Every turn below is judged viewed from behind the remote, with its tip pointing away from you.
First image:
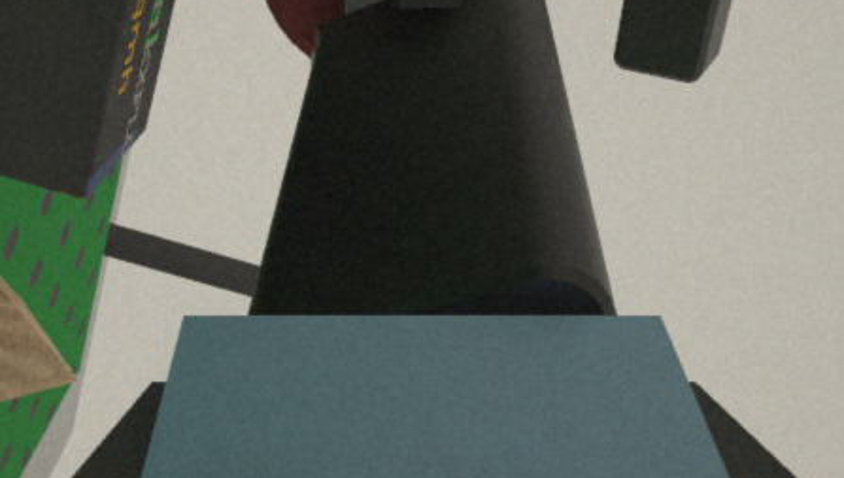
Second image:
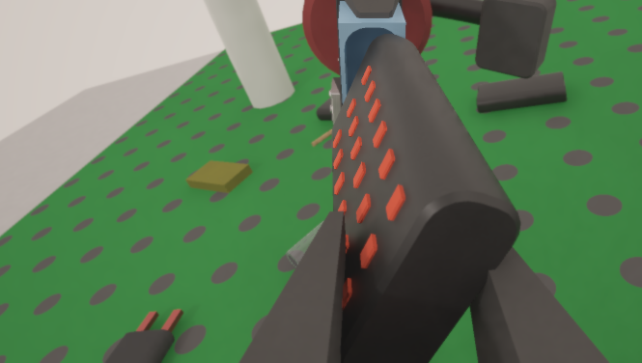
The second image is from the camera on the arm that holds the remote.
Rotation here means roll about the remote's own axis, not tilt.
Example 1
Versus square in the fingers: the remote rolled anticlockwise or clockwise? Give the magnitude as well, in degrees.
clockwise, 24.4°
